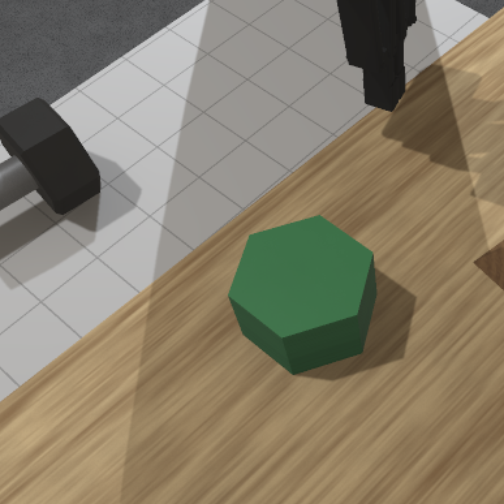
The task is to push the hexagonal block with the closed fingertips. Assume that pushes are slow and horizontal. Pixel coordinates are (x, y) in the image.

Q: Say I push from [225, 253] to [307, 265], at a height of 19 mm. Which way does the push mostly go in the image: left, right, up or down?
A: right

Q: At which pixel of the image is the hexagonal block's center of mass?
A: [306, 294]

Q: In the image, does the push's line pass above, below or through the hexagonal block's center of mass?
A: Above it

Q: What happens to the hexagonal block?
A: It slides, and turns clockwise by about 25° (seen from above).
